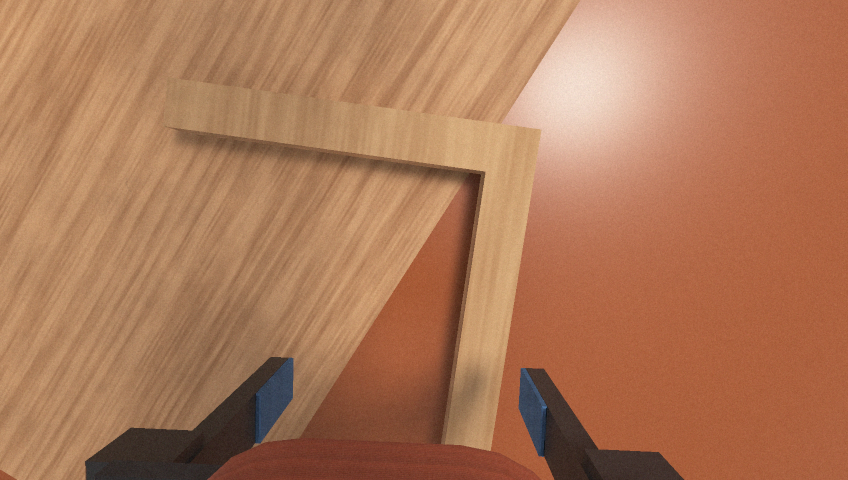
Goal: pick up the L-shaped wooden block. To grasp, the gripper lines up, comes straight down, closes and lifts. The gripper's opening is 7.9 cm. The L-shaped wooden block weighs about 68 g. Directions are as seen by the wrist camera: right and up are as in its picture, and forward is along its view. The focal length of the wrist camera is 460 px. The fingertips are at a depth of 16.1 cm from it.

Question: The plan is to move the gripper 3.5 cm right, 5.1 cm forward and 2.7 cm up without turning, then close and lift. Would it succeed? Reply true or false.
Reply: true

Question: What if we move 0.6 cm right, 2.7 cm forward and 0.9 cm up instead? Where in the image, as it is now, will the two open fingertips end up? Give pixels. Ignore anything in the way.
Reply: (325, 336) and (519, 345)

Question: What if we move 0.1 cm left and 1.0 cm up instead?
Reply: (291, 350) and (517, 360)
